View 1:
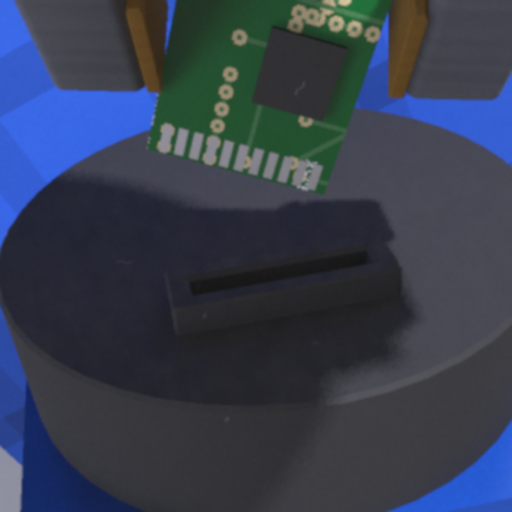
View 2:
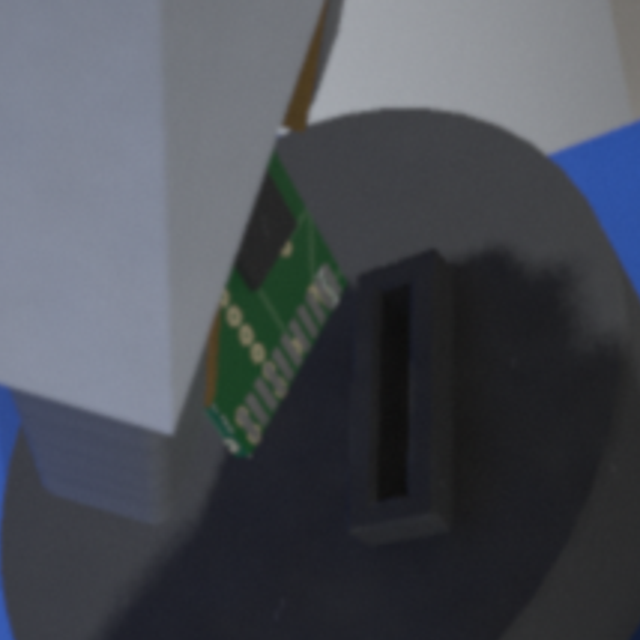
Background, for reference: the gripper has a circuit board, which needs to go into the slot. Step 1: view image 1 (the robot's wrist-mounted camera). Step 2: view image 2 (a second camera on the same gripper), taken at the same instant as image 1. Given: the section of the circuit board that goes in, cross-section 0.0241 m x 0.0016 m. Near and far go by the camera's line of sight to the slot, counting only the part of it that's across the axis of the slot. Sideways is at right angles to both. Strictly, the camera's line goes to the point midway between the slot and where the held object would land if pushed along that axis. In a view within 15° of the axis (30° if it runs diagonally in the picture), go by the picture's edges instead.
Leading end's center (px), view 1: (236, 170)
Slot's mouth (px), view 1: (281, 269)
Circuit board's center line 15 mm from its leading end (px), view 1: (267, 59)
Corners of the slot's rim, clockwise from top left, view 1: (188, 278), (366, 246), (374, 260), (191, 293)
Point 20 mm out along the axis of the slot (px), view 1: (271, 138)
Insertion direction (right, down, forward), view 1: [0.08, 0.76, 0.64]
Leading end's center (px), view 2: (294, 367)
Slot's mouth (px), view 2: (391, 386)
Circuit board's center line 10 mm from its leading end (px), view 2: (246, 289)
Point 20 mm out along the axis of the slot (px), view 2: (297, 292)
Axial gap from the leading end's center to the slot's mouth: 14.7 mm
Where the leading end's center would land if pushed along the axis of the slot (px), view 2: (363, 429)
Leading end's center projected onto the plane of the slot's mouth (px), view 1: (246, 262)
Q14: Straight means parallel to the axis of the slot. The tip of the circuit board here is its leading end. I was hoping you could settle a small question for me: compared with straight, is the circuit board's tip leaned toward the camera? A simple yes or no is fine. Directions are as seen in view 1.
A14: Yes
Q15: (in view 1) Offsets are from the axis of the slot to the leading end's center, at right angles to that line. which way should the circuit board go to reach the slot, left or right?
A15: right
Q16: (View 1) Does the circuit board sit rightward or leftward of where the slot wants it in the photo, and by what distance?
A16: Leftward, 4.9 mm
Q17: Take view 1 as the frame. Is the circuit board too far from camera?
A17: Yes
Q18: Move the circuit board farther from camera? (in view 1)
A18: No
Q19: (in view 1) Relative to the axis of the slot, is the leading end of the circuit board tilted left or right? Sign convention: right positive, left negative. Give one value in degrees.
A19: -20
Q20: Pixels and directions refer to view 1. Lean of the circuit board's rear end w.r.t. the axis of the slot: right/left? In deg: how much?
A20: Right, 20°
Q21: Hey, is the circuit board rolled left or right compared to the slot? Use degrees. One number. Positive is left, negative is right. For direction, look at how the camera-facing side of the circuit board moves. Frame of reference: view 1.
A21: 13
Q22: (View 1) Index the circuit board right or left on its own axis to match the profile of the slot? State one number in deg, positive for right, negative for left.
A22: 13
